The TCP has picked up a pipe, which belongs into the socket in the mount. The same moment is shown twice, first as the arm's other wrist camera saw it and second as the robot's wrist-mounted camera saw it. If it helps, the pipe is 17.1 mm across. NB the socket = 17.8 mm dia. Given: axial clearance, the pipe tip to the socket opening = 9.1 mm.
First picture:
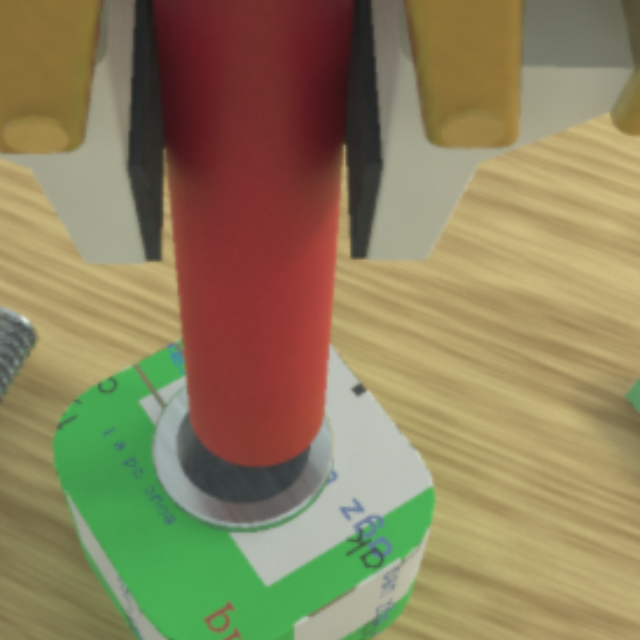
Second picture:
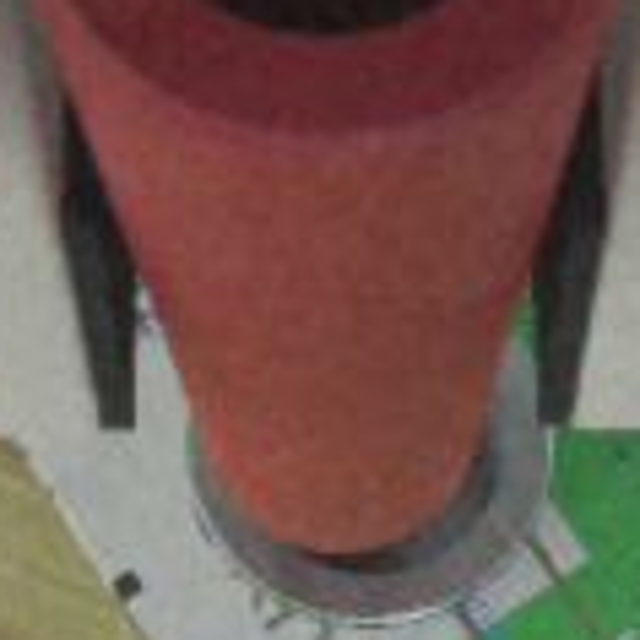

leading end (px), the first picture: [256, 407]
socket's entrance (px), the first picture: [243, 442]
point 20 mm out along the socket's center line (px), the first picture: [240, 363]
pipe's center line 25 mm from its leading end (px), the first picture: [255, 286]
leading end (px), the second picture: [340, 415]
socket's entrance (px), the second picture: [369, 439]
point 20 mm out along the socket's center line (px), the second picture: [372, 373]
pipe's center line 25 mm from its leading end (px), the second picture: [338, 338]
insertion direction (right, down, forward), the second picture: [-0.01, 0.19, 0.98]
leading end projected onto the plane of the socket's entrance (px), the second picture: [340, 443]
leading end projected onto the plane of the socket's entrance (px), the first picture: [257, 441]

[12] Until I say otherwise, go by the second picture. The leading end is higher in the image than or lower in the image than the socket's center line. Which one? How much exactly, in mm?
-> 0.2 mm lower

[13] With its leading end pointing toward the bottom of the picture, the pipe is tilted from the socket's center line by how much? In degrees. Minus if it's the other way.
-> -2.4

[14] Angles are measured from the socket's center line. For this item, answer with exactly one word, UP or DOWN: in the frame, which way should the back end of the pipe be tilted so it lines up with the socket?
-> UP

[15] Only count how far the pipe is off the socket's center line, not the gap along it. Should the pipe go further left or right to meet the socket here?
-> right

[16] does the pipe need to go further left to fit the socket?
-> no

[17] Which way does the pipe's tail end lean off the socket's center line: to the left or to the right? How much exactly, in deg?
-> 0.2° left

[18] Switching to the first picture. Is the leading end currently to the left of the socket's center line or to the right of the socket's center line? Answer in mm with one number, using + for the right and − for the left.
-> 1.9
